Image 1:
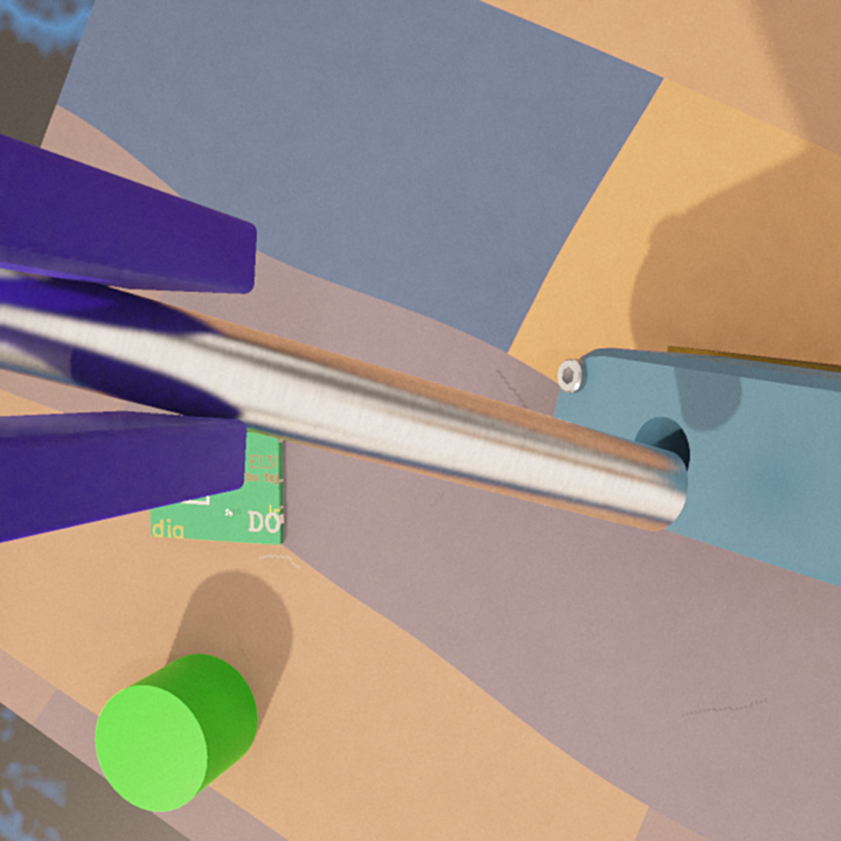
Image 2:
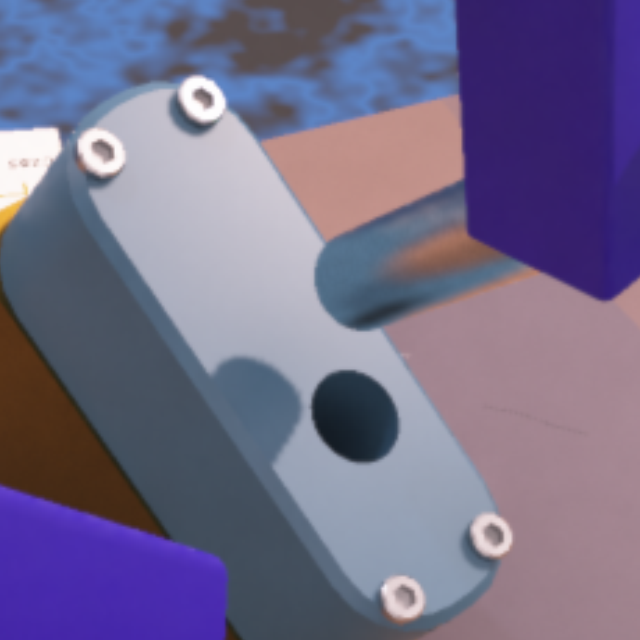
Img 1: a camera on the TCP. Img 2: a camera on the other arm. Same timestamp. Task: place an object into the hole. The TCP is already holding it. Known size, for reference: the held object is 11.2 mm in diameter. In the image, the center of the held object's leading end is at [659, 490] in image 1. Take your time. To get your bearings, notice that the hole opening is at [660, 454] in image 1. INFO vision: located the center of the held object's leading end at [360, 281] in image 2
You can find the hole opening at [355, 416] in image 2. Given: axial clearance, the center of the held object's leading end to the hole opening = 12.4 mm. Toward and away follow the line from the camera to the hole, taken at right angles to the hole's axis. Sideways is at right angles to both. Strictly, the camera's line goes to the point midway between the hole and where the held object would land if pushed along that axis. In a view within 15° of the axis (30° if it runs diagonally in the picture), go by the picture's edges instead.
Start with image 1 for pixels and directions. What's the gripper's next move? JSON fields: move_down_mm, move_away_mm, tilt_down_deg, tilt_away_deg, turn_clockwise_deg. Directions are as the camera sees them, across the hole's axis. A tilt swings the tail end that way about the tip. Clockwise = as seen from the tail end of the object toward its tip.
{"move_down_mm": -5.2, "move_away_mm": 10.8, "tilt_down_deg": 13, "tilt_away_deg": -8, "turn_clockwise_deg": 0}
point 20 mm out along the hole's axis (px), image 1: [562, 454]
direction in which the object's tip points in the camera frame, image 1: [0.87, 0.24, 0.43]
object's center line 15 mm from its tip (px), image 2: [410, 261]
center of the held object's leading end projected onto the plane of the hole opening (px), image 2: [316, 321]
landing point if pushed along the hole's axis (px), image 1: [718, 489]

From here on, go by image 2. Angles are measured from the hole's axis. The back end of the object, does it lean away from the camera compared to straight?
No
